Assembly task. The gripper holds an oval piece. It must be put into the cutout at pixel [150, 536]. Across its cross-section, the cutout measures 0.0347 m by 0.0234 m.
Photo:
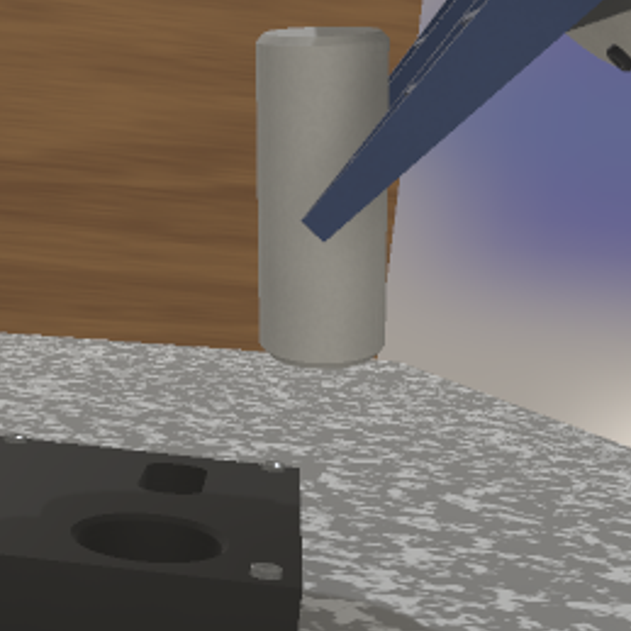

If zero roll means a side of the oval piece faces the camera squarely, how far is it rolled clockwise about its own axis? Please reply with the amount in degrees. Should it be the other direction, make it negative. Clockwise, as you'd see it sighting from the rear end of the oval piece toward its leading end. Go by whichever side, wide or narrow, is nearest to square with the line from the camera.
-5
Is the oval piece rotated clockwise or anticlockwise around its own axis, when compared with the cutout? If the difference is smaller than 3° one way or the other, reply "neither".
Anticlockwise
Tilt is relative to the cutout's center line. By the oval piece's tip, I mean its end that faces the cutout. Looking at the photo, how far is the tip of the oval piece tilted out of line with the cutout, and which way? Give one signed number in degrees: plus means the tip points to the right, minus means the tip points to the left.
7°
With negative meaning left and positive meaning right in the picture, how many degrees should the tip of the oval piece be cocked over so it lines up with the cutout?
-7°
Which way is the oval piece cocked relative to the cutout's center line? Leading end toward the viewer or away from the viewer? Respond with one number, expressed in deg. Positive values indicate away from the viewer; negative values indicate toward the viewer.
7
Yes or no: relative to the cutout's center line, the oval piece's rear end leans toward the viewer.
Yes
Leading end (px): x=321, y=348
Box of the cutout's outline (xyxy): [76, 514, 222, 561]
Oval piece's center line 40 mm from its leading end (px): x=321, y=79
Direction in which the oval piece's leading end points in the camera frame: [0.04, 0.94, 0.34]
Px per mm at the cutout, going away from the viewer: 1.4
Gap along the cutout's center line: 32.5 mm
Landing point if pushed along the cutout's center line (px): x=297, y=552
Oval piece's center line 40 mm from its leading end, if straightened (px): x=353, y=79
